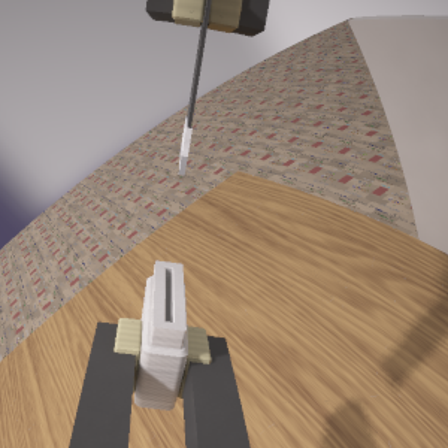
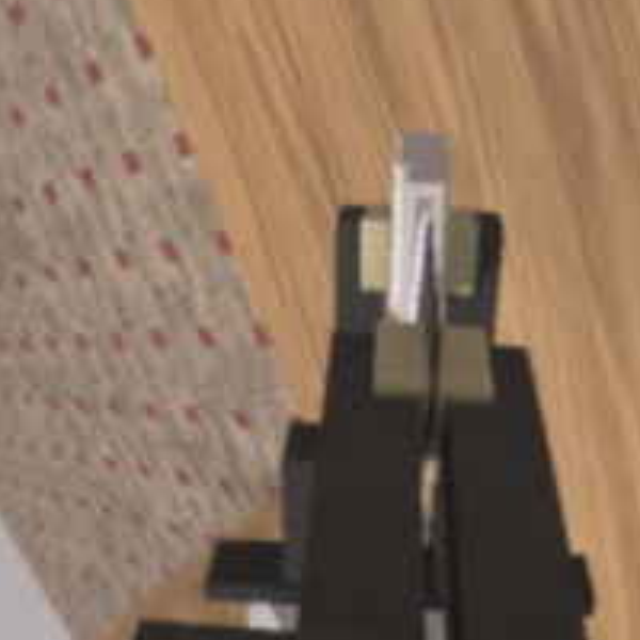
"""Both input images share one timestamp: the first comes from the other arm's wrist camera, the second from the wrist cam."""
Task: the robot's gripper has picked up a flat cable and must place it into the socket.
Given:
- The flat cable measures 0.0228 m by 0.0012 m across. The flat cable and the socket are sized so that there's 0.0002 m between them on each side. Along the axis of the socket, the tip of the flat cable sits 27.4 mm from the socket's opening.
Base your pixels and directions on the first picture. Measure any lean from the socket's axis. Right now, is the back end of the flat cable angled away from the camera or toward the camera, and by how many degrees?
Away from the camera, 4 degrees
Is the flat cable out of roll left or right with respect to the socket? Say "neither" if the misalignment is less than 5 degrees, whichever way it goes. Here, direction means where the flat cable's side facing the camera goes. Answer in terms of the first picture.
neither
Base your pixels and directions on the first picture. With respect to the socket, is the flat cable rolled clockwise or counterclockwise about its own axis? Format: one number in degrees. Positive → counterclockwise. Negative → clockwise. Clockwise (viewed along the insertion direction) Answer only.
-3
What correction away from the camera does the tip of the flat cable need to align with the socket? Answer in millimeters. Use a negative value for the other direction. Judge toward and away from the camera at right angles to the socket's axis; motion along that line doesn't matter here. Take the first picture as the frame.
-11.8
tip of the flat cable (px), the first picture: (182, 163)
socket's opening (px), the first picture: (169, 291)
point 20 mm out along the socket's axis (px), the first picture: (183, 213)
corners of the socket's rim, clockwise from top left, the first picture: (166, 266), (172, 267), (173, 321), (165, 320)
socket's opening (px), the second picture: (420, 255)
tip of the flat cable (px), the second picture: (419, 267)
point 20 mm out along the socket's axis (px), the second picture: (421, 311)
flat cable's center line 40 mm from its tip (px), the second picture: (425, 412)
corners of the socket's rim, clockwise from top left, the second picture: (418, 197), (428, 197), (421, 311), (413, 310)
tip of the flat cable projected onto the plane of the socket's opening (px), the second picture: (418, 195)
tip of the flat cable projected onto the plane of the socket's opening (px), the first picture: (165, 266)
